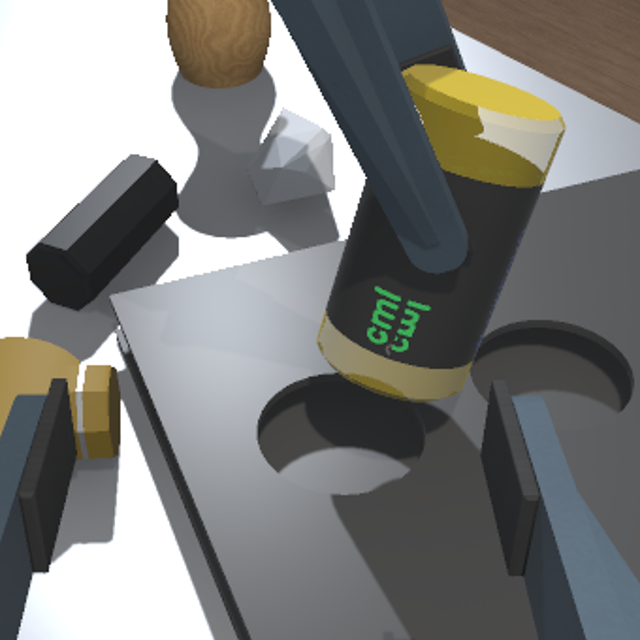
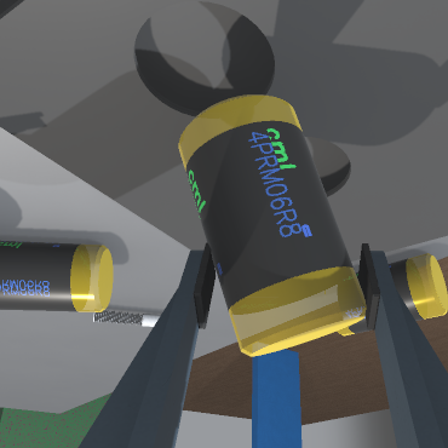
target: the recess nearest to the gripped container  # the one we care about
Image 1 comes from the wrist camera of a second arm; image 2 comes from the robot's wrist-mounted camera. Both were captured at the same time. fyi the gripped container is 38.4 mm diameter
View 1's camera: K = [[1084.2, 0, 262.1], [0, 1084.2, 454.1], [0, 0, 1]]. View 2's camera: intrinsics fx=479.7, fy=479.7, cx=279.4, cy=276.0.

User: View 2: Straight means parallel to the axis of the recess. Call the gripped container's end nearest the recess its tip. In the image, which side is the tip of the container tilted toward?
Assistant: Left

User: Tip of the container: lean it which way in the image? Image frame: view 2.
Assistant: Right

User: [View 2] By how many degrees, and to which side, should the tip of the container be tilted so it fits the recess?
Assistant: 19° to the right

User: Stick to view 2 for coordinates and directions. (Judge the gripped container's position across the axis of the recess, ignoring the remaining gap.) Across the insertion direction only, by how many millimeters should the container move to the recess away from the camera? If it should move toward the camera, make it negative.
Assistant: -9 mm

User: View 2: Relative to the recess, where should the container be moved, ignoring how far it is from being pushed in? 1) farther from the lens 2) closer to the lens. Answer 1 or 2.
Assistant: 2

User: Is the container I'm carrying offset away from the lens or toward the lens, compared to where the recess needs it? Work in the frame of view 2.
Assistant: It's offset away from the lens.

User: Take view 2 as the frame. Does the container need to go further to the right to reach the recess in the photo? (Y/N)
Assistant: N

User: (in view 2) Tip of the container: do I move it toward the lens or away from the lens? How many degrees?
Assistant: Away from the lens, 10°

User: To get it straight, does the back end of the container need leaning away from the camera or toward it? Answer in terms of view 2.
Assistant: Toward the camera

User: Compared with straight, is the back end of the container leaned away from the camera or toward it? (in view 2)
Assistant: Away from the camera
